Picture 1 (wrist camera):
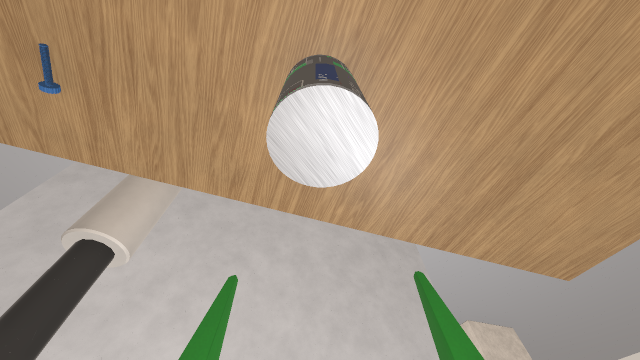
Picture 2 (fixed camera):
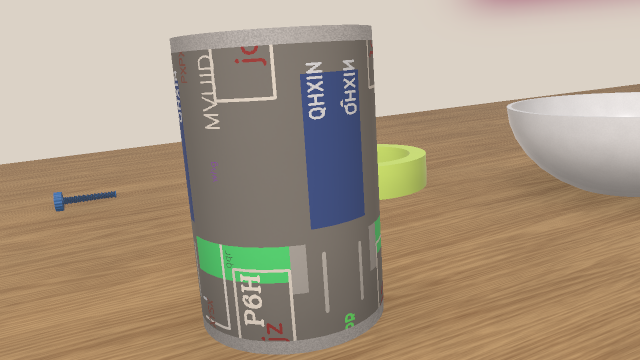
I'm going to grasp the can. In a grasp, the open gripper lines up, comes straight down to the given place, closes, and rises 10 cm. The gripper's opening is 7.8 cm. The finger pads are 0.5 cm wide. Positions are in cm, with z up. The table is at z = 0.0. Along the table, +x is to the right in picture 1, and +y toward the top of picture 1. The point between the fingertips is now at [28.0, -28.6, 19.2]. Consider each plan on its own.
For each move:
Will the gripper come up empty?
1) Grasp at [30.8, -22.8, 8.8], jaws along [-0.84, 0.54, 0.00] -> Yes.
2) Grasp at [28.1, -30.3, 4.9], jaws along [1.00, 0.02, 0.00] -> Yes.
